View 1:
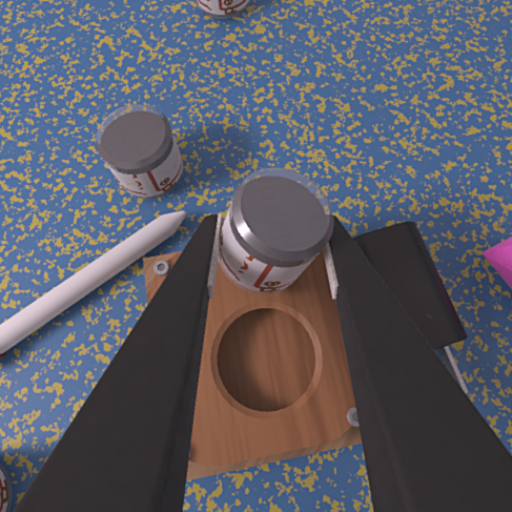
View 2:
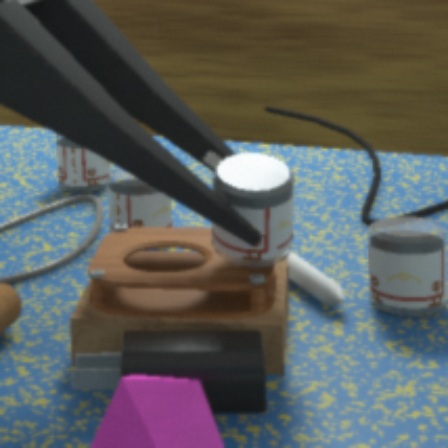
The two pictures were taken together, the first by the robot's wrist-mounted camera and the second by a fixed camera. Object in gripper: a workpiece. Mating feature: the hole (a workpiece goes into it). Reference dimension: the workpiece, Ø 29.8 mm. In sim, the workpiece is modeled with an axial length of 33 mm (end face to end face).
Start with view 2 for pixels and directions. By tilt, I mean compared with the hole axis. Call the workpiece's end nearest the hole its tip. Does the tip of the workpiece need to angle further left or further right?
Further right
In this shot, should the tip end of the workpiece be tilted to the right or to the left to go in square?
It should be tilted to the right.
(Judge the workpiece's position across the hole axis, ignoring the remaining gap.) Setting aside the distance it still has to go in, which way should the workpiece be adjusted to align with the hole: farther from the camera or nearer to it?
Farther
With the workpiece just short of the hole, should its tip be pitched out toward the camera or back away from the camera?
Out toward the camera
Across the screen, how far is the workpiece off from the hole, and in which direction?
32 mm to the right
